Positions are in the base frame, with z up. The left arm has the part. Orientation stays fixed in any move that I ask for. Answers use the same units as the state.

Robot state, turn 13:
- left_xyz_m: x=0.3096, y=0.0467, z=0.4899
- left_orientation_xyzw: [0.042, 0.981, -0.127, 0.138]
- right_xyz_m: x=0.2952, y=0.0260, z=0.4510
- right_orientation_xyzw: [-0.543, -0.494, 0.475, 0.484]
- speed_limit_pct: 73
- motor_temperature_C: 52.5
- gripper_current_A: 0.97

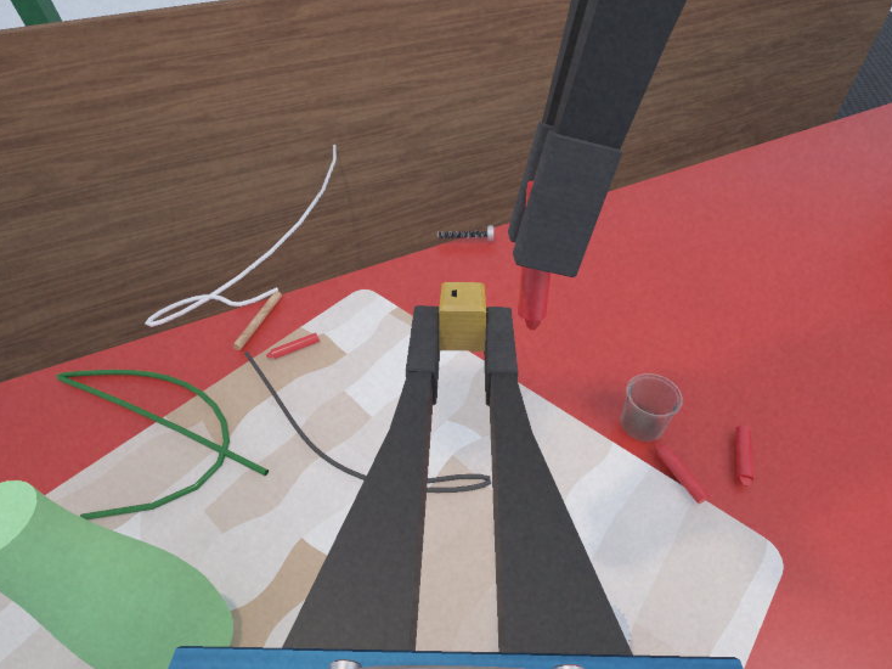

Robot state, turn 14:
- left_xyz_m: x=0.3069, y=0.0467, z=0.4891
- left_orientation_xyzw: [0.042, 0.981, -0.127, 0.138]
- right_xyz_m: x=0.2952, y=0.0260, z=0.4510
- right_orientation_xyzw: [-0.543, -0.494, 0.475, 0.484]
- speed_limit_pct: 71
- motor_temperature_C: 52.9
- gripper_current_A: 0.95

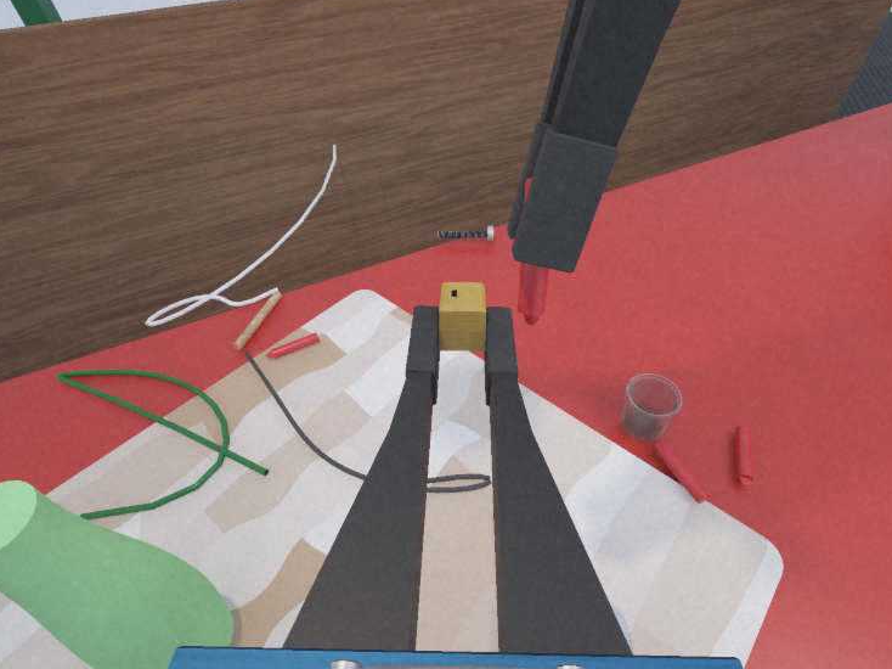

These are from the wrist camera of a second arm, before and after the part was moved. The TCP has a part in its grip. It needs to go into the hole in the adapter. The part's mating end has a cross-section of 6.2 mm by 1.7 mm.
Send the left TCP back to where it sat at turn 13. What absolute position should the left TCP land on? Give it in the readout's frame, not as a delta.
x=0.3096, y=0.0467, z=0.4899

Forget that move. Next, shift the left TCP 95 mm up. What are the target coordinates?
x=0.3069, y=0.0467, z=0.5841
